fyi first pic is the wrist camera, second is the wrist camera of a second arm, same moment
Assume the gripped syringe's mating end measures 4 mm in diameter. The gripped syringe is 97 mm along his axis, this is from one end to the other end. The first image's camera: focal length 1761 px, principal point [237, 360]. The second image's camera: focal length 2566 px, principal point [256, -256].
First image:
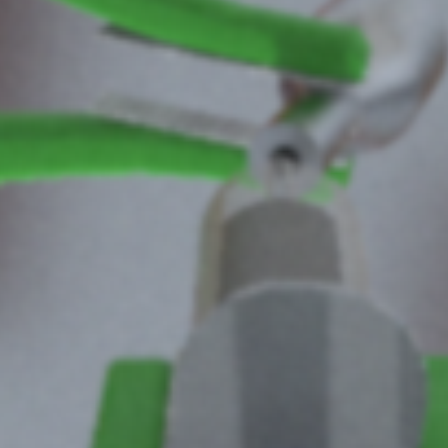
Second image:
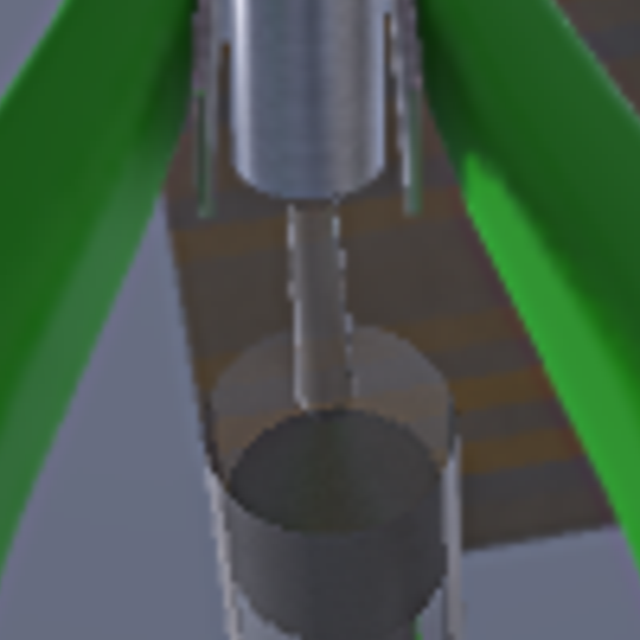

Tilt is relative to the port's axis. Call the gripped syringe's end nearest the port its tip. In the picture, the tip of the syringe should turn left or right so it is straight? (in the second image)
right

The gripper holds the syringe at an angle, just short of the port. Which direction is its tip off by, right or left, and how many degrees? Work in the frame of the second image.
Left, 2 degrees

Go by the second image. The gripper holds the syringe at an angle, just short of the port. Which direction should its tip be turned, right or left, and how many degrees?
Right, 2 degrees

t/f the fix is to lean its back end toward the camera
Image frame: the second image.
true

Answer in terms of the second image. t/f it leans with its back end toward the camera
false
